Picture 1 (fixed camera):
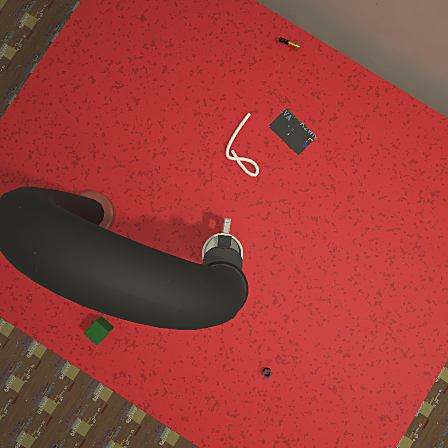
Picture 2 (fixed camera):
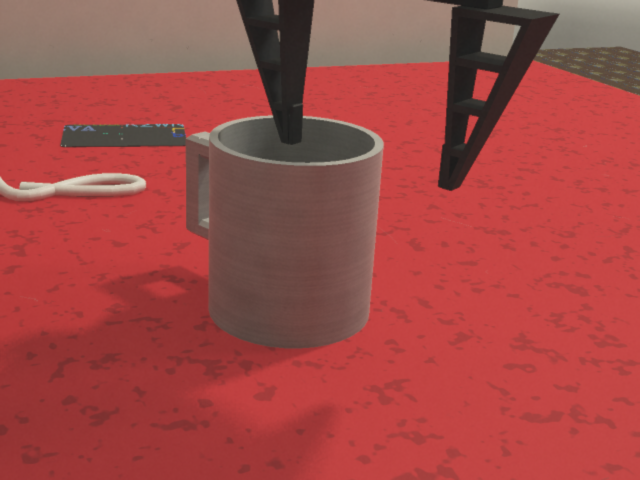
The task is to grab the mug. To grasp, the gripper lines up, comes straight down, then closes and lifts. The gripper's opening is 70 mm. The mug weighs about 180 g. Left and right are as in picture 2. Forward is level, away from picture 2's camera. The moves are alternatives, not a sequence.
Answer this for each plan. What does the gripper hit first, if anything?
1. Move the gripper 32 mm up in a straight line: Nothing
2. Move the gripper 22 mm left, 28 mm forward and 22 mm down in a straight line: The mug
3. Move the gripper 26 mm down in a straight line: Nothing
